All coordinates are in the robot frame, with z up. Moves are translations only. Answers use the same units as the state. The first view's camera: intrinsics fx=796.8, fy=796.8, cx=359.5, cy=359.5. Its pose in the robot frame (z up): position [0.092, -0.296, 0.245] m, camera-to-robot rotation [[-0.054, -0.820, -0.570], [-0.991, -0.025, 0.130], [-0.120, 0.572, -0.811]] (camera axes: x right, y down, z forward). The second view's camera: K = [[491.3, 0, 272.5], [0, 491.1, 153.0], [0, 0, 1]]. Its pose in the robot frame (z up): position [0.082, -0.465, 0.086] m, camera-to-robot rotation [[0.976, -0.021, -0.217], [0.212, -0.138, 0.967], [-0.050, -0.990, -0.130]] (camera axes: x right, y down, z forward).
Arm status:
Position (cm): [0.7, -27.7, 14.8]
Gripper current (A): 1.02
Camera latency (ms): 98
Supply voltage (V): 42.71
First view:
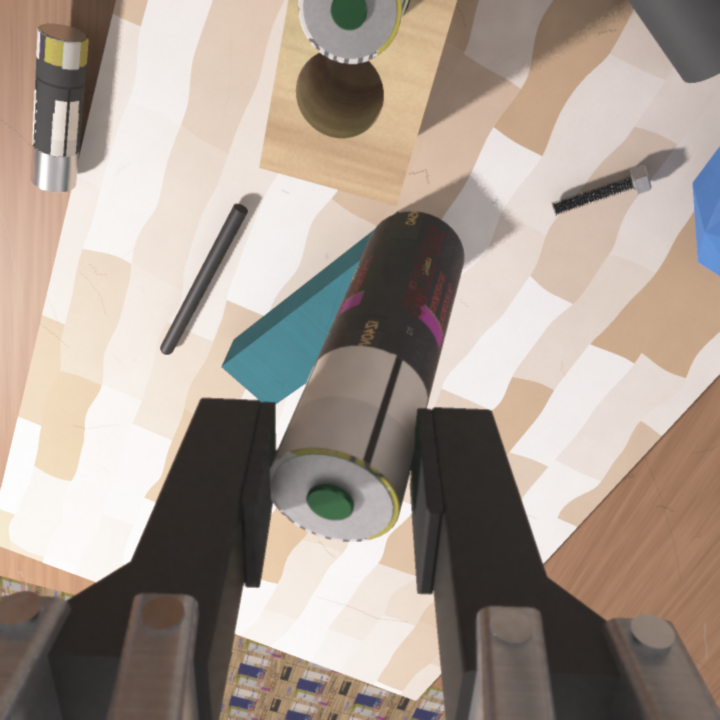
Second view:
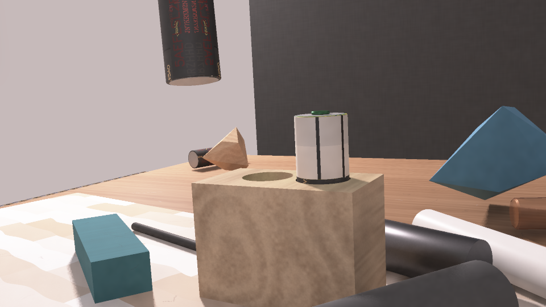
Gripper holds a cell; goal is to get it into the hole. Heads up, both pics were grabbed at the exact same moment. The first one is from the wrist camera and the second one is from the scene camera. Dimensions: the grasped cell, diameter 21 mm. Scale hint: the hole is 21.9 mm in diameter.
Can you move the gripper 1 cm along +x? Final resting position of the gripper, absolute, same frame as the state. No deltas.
[1.7, -27.7, 14.8]
